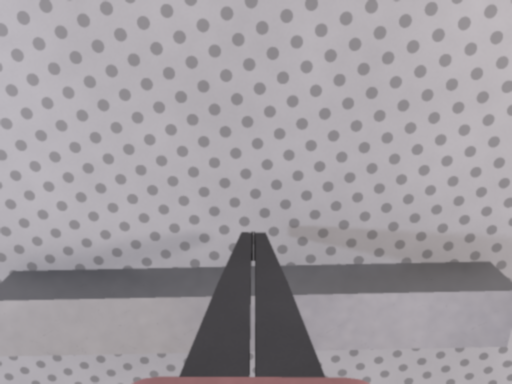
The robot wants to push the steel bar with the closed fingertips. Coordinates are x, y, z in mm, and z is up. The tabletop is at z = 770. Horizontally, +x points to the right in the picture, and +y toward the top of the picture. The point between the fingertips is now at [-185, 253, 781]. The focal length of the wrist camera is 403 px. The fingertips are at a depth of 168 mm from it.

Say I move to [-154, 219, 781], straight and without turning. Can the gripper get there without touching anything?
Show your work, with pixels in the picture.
Path of the gripper's tip: [253, 236] to [321, 305]
Height above the table: 11 mm to 11 mm
After 22 mm, a finger hits the steel bar at [305, 295].
Answer: No

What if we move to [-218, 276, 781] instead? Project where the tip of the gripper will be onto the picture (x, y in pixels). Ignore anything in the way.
[168, 185]

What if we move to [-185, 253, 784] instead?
[253, 239]

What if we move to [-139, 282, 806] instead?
[388, 194]
